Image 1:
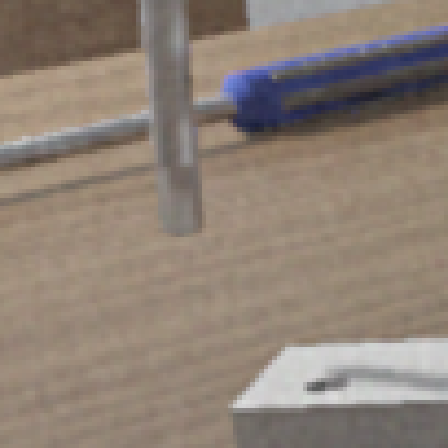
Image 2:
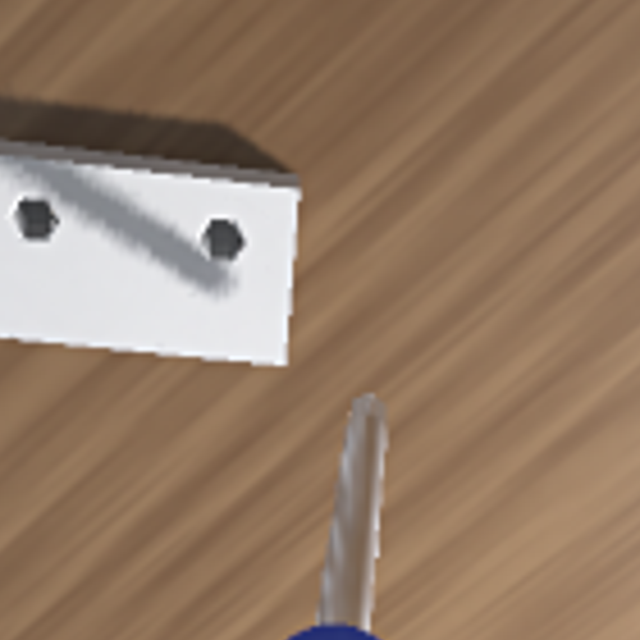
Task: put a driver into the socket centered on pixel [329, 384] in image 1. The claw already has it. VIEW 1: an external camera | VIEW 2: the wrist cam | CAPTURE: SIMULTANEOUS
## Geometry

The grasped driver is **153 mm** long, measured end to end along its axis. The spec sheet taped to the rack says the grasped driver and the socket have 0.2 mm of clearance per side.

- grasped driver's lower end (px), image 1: (182, 231)
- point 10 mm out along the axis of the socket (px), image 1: (319, 310)
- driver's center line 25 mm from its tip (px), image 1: (167, 50)
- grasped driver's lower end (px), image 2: (368, 411)
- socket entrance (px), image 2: (221, 240)
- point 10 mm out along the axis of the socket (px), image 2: (219, 259)
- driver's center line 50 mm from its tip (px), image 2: (352, 542)
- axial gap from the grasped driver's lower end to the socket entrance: 17.5 mm
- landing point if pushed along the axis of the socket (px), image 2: (362, 370)
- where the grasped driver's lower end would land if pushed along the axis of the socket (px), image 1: (202, 352)

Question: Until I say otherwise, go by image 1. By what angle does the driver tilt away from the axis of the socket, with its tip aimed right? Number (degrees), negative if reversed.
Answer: -4.4

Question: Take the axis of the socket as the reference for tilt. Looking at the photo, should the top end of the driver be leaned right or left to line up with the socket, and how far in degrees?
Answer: Left, 4.4°

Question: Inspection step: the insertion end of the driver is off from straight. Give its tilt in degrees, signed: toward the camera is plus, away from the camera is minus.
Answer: -4.6°

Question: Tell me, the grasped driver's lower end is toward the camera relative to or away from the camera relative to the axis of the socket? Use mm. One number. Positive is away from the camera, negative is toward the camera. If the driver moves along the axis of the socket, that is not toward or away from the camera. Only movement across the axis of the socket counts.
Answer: +24.8
